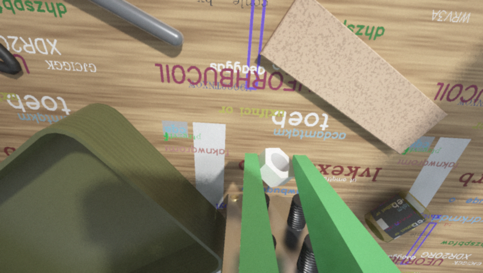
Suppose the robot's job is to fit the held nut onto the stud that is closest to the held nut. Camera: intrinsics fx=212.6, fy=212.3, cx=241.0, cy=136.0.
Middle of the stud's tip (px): [260, 197]
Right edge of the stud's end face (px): [269, 199]
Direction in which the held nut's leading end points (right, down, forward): [-0.48, 0.62, 0.61]
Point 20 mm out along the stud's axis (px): [264, 171]
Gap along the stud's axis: 17.1 mm
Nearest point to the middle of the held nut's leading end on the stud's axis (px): [263, 175]
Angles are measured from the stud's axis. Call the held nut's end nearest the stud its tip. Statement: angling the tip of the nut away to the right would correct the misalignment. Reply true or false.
true
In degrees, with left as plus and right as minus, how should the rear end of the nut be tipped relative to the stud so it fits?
+28°
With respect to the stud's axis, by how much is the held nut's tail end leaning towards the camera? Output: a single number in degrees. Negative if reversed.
10
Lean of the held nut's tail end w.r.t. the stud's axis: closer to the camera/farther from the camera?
Closer
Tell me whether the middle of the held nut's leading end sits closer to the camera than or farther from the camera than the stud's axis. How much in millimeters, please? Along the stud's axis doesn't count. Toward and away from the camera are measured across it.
4.4 mm farther
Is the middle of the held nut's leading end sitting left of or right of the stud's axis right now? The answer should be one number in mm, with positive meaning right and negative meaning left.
3.2
